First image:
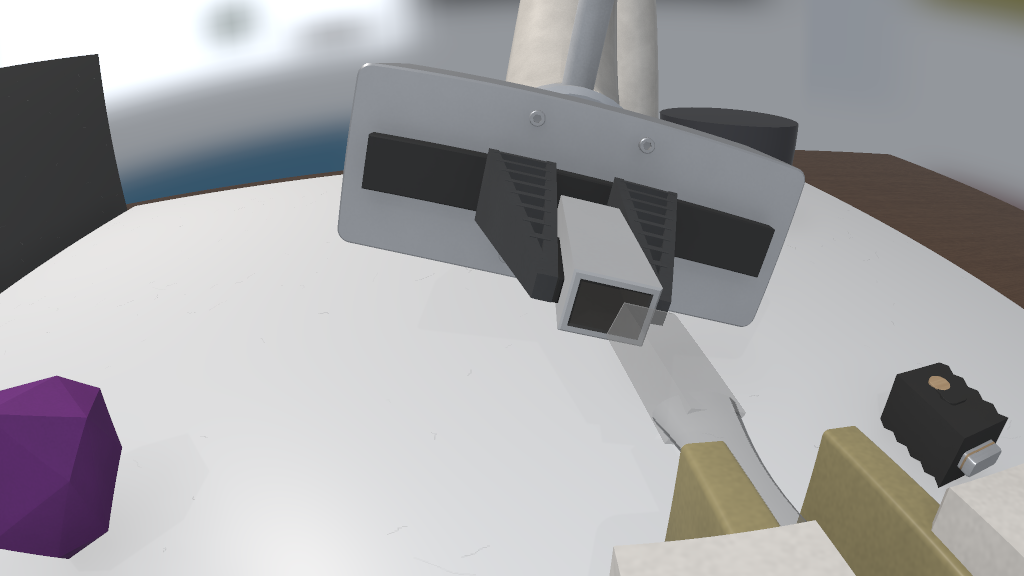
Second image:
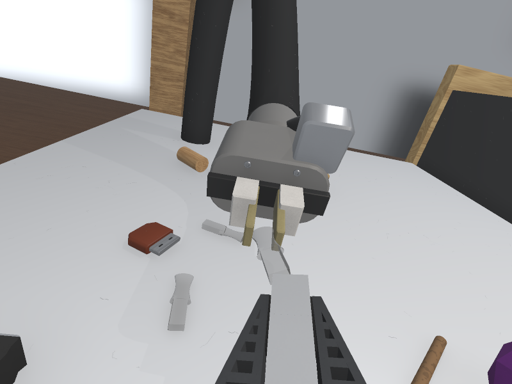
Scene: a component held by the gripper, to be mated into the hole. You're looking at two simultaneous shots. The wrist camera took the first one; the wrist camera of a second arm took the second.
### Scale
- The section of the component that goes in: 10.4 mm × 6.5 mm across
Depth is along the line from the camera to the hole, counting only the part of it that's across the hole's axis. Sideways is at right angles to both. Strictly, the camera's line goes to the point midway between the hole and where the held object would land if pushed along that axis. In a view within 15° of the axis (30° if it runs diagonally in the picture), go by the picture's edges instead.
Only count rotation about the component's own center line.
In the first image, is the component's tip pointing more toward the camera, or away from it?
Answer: Away

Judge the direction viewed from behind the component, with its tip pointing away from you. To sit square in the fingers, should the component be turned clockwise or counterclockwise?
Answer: Counterclockwise
